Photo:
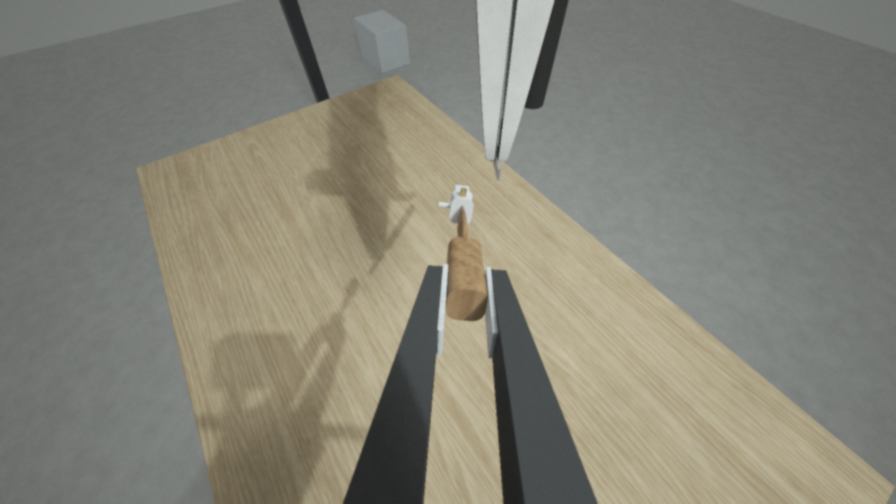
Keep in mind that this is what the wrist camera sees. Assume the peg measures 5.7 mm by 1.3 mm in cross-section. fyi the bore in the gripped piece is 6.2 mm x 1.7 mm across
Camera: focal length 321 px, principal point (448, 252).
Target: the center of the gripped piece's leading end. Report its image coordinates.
(460, 196)
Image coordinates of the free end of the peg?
(498, 174)
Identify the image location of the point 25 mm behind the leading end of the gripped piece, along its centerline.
(461, 218)
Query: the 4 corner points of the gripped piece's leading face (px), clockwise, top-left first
(455, 184), (468, 186), (465, 207), (452, 205)
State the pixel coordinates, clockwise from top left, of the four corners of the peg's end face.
(498, 168), (500, 169), (499, 180), (496, 180)
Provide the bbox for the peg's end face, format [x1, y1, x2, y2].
[496, 168, 500, 180]
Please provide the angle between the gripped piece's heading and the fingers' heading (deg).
2
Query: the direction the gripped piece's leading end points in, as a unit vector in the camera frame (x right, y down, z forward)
[0.01, -0.55, 0.84]
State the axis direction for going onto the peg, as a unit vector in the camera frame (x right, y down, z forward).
[0.07, -0.46, 0.88]
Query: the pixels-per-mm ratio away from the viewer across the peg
2.0
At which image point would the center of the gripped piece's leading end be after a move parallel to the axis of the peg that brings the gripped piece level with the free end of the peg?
(460, 195)
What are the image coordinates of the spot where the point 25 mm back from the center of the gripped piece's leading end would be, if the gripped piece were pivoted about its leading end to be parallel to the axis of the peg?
(458, 213)
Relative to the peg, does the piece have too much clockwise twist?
Yes.
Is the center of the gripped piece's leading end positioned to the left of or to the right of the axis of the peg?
left
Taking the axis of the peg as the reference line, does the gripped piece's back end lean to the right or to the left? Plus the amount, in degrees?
3° right
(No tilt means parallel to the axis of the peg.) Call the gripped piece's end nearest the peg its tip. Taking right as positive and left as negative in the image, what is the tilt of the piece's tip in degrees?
-3°
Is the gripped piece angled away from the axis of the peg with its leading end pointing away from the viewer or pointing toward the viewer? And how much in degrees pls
6° toward
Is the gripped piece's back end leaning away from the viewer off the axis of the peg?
yes
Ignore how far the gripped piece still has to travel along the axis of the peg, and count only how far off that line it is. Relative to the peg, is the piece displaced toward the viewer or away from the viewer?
Away from the viewer
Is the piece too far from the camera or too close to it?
Too far from the camera, by 9 mm.
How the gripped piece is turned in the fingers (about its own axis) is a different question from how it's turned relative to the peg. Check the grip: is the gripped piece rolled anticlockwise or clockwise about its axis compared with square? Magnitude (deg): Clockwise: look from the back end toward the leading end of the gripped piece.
4° clockwise
